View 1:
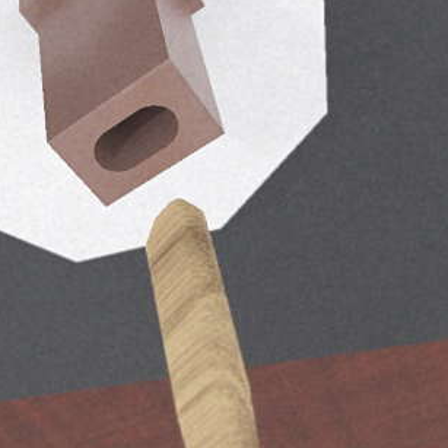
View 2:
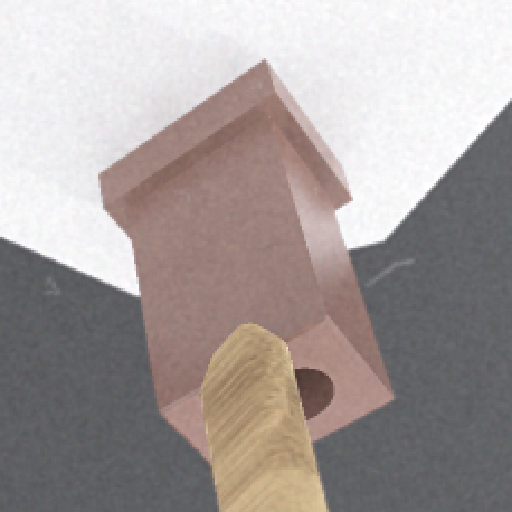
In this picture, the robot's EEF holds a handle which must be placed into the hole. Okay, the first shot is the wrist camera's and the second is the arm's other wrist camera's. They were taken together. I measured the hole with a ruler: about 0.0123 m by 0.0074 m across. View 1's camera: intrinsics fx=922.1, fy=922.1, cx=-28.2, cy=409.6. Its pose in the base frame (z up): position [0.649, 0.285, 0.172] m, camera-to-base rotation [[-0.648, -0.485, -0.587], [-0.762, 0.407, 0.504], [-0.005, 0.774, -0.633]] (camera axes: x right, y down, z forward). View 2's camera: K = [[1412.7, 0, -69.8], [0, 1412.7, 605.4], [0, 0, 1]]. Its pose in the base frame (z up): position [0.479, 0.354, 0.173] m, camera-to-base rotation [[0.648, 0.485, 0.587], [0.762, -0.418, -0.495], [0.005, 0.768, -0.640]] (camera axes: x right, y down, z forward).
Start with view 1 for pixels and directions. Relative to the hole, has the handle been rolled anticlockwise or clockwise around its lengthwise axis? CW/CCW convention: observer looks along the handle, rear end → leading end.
anticlockwise
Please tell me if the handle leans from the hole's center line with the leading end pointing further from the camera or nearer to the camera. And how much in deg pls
nearer, 1°
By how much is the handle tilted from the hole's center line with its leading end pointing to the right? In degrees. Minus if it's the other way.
-1
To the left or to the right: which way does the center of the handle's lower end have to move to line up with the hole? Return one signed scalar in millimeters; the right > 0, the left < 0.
-2.8
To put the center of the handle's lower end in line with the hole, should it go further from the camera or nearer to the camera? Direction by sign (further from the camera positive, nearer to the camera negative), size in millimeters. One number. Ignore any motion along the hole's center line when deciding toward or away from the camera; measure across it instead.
-11.9
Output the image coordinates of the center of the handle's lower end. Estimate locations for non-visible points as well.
(170, 214)
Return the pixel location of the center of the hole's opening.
(135, 139)
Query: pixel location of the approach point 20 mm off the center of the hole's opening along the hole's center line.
(153, 234)
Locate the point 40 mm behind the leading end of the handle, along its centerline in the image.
(220, 436)
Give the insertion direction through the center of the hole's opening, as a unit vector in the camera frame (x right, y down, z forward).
[0.01, -0.77, 0.63]
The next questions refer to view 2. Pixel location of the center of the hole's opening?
(276, 407)
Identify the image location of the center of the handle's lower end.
(238, 347)
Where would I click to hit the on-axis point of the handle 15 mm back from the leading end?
(259, 454)
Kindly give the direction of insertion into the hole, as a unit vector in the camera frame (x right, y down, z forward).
[-0.01, -0.77, 0.64]
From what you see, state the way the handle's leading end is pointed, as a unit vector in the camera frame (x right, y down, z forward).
[0.01, -0.76, 0.65]
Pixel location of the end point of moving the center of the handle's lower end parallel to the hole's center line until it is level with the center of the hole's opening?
(233, 327)
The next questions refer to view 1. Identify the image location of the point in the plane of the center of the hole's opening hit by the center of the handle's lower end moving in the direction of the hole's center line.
(168, 201)
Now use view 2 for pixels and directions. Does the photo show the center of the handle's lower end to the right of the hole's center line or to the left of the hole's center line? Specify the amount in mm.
left, 2.3 mm
